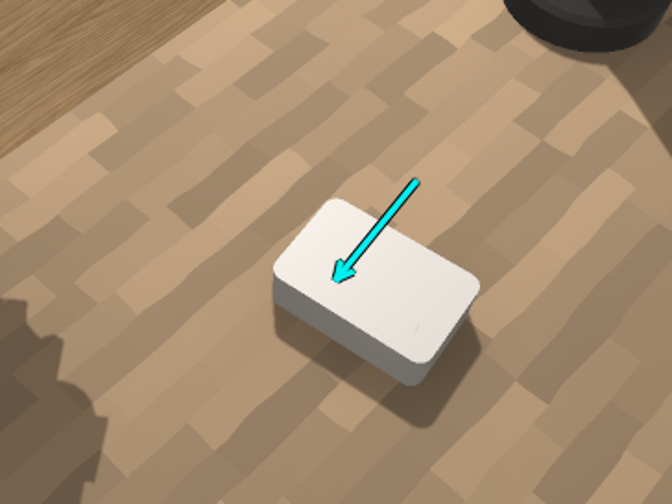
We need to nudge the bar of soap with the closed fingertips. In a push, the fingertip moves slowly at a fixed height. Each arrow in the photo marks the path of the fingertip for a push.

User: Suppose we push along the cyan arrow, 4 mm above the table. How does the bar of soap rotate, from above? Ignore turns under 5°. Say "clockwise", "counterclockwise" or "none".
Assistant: counterclockwise
